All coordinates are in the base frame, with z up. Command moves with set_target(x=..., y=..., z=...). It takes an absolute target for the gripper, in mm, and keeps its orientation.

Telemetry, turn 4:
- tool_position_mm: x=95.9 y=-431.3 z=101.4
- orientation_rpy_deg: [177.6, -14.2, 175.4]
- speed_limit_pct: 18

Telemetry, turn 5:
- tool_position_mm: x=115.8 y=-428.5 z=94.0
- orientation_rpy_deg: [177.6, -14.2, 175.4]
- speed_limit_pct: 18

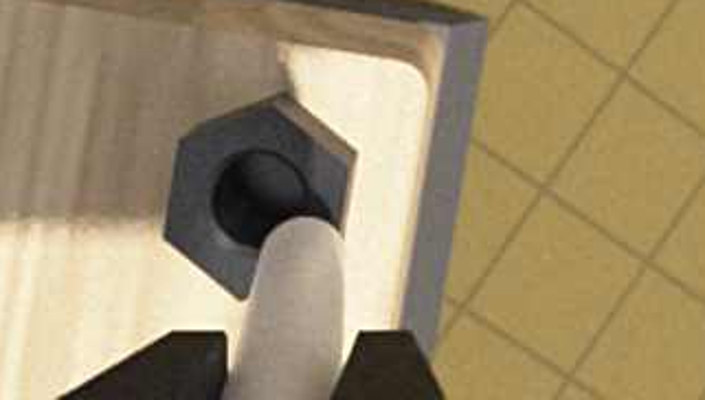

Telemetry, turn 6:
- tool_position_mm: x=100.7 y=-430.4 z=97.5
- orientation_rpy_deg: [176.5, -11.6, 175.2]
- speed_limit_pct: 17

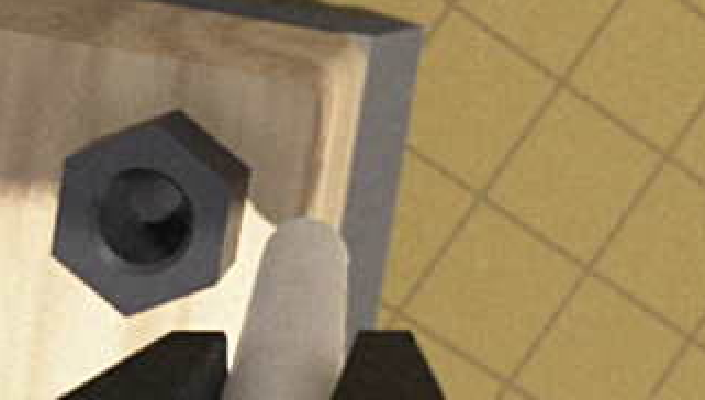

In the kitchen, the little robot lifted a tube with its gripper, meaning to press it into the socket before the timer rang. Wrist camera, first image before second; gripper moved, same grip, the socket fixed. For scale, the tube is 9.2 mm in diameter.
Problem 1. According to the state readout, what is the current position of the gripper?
x=100.7 y=-430.4 z=97.5
